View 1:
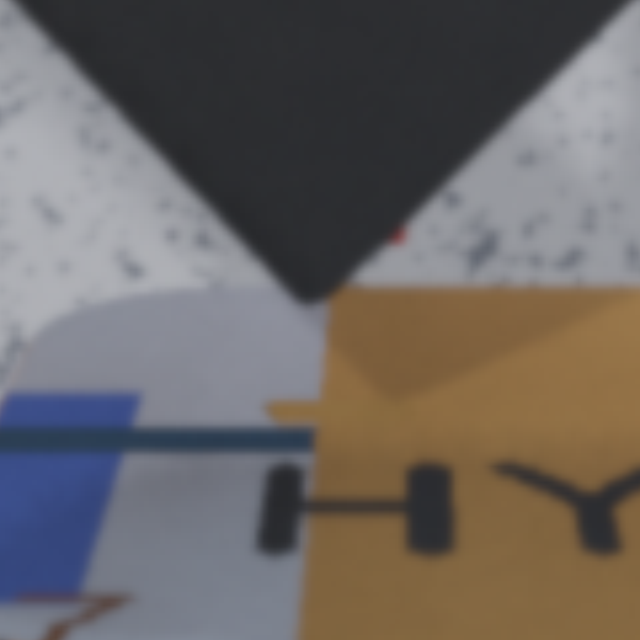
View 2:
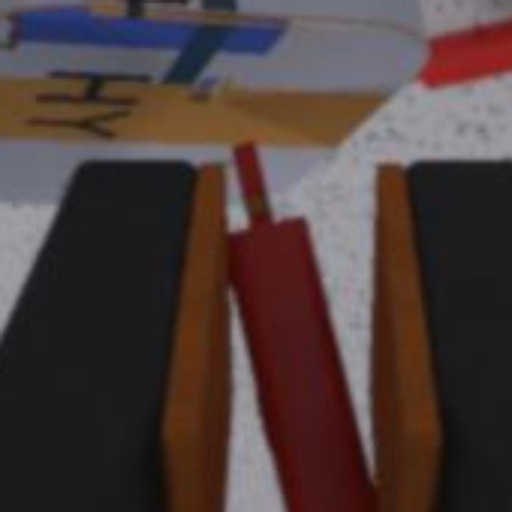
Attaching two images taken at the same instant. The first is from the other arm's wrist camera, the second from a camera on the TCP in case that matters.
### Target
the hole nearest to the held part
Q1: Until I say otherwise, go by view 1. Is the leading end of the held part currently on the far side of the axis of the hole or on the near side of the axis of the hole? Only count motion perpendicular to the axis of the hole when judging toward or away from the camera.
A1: Far side

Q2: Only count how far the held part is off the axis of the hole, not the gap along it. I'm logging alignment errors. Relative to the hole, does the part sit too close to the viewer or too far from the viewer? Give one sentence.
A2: It sits too far from the viewer.

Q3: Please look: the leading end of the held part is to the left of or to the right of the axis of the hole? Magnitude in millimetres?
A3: 0.1 mm right

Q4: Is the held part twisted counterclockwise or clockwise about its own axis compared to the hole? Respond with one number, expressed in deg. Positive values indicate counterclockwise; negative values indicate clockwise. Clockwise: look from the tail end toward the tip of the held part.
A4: +21.7

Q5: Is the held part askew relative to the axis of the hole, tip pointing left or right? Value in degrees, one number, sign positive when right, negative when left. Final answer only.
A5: -0.3

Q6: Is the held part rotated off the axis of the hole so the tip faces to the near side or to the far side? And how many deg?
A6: 7.6° to the near side
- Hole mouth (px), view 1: (341, 412)
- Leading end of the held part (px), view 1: (344, 244)
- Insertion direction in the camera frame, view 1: [0.00, 1.00, 0.06]
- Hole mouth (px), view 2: (209, 90)
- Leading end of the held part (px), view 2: (243, 151)
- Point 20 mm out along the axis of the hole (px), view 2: (234, 325)
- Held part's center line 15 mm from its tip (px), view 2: (286, 326)
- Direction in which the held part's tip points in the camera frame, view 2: [-0.24, -0.95, 0.22]
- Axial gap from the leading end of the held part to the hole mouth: 5.3 mm
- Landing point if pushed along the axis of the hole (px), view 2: (237, 91)
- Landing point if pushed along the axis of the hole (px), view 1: (344, 391)
